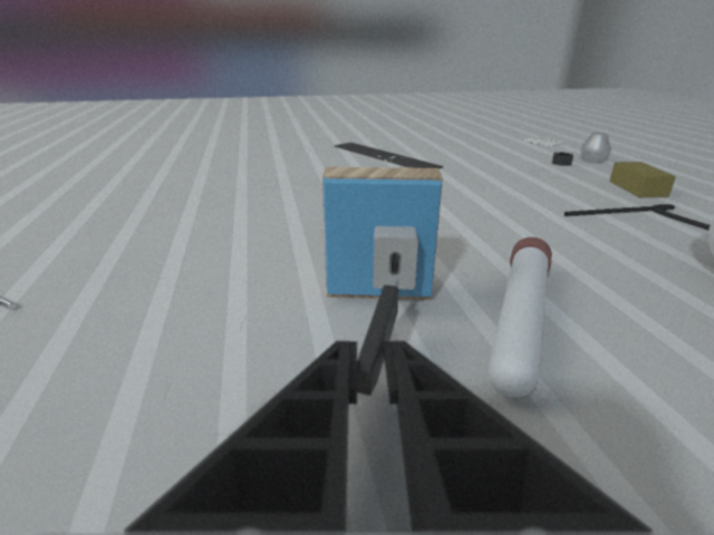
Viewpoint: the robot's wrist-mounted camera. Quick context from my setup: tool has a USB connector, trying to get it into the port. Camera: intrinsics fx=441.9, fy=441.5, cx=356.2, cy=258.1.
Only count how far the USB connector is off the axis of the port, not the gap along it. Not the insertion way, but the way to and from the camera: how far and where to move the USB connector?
4.1 mm closer to the camera
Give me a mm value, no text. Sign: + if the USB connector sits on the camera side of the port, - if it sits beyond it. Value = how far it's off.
-4.1
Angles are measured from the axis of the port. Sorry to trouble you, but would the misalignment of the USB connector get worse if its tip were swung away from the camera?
No
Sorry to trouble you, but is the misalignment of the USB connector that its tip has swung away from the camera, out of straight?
No
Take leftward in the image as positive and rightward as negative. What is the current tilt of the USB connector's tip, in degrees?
-14°
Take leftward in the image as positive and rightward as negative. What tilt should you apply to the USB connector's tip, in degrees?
14°
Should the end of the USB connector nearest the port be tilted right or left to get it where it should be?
left
